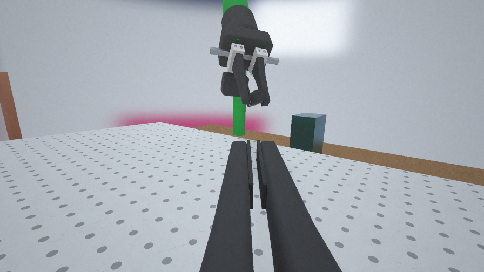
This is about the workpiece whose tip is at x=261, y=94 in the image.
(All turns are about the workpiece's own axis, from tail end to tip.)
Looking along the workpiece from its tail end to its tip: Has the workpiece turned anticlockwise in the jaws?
no
